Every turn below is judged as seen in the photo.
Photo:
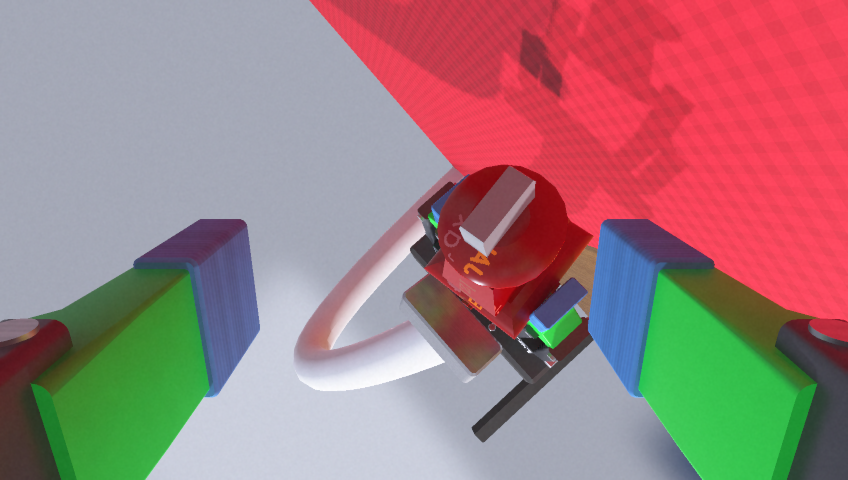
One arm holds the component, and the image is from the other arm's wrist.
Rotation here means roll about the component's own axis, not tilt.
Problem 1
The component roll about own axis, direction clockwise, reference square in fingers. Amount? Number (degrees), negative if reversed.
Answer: -9
